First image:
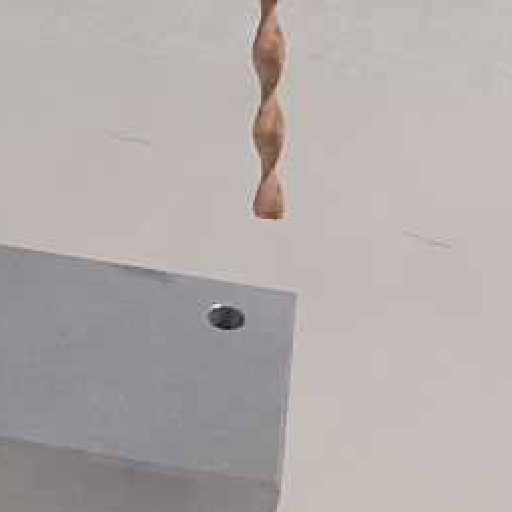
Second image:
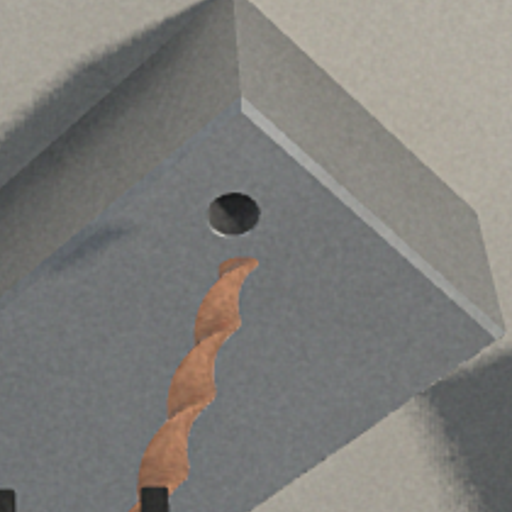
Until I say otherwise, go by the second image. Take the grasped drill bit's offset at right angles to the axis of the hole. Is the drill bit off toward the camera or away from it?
toward

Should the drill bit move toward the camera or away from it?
away

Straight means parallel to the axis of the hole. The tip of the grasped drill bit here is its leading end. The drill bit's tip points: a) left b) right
b
